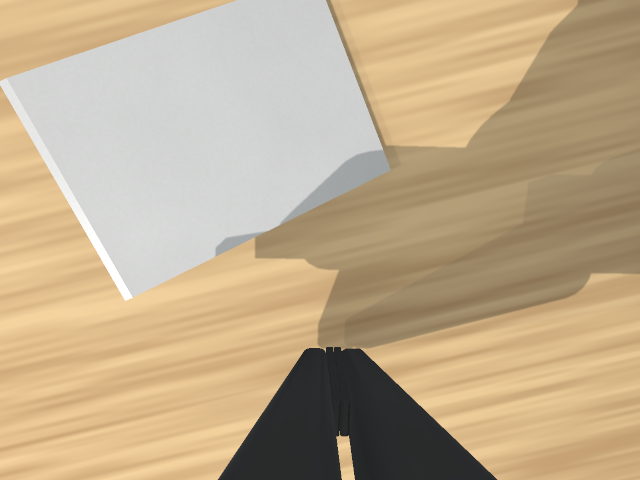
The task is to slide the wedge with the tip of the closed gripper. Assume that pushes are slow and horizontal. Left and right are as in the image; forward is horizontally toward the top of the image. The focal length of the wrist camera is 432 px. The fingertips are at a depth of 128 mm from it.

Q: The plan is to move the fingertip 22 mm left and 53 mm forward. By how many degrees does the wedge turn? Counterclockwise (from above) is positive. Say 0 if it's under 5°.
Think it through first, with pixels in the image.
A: The push goes from (332, 361) to (252, 184).
In the image, it goes mostly up.
The center of mass is at (192, 147).
The push's line passes right of the center of mass.
Pushing up, right of the center of mass, turns it counterclockwise.
Answer: 7

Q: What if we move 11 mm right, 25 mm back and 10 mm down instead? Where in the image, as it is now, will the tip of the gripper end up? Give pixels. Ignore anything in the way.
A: (363, 413)

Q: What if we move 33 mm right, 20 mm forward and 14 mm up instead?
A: (464, 315)

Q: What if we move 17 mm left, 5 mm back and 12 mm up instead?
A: (271, 400)

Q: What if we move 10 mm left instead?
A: (299, 361)
